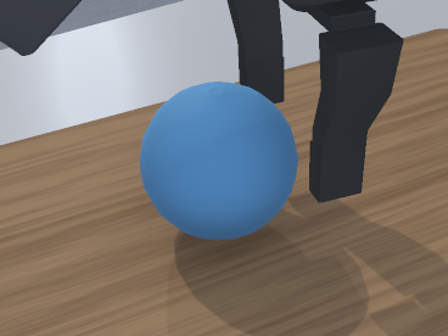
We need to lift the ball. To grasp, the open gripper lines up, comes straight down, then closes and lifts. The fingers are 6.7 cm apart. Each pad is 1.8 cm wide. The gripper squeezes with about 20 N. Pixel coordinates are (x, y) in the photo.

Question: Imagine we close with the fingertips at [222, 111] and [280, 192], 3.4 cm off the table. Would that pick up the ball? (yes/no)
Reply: yes
